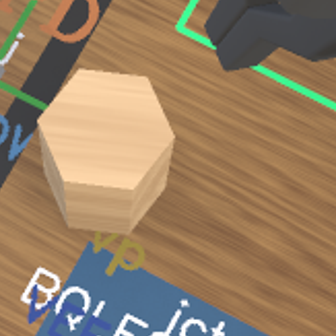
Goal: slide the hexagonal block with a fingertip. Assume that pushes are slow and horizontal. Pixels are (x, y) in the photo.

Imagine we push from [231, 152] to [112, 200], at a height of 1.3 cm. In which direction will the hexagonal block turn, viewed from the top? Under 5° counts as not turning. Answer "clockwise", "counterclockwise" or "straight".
clockwise
